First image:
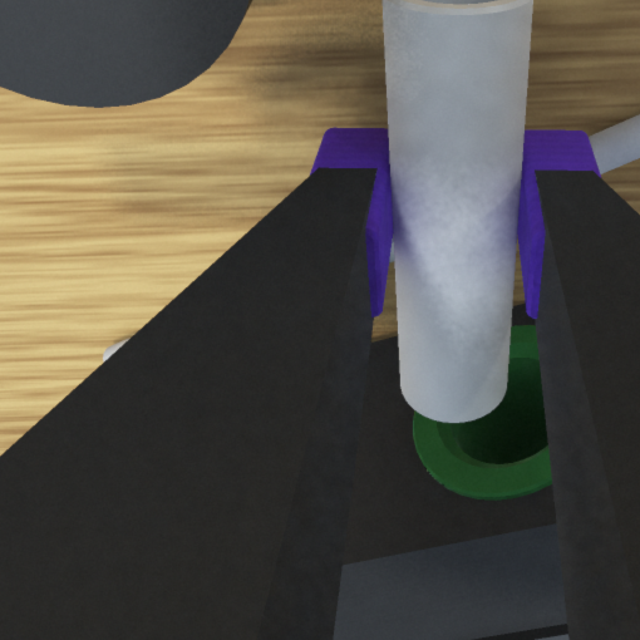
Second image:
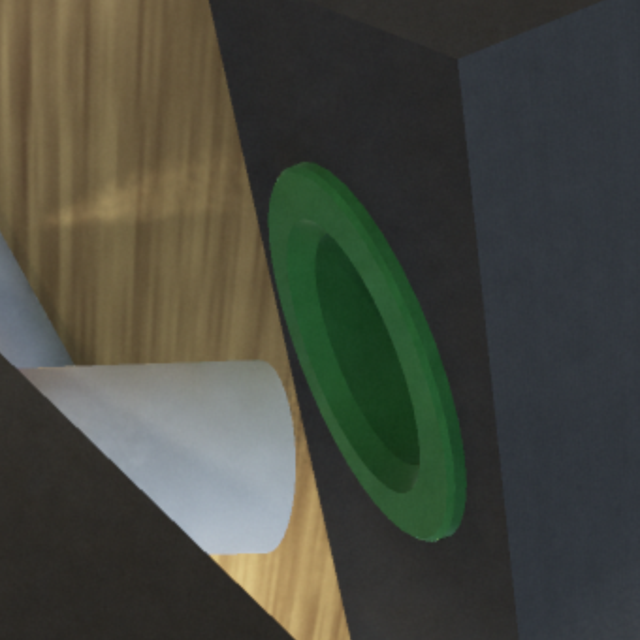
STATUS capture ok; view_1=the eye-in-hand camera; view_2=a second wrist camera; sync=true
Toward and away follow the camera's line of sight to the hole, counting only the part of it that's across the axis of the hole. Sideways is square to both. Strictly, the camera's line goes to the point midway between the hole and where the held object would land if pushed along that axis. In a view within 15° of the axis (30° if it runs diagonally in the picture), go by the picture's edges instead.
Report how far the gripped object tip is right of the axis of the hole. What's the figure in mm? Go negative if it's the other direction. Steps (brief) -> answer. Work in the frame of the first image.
Leading end at (453, 379), hole at (505, 400)
Gap along the axis ≈ 9.3 mm
Pushed straight in, it lands at (472, 414)
Its miss has a component of 35.8 px left
Scale that way ≈ 5.96 px/mm
Offset = 35.8 / 5.96 = 6.0 mm
So: -6.0
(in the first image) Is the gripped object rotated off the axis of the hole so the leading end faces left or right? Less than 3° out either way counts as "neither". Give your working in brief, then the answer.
Leading end at (453, 379)
50 mm back along its center line: (456, 94)
If it were straight, that would be at (316, 125)
The difference has a component of 138.3 px right
At about 8.14 px/mm, that's 138.3 / 8.14 = 17.0 mm
Its back end leans asin(17.0 / 50) = 20° that way, so its leading end points left
So: left
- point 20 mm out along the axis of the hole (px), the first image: (467, 321)
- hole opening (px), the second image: (347, 357)
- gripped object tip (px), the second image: (259, 456)
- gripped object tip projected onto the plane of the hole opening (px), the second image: (363, 419)
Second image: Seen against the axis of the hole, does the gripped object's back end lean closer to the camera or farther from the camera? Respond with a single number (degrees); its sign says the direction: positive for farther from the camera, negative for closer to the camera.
-9
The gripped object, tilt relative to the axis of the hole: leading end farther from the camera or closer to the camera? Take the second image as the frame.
farther
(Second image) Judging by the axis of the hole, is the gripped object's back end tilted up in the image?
yes
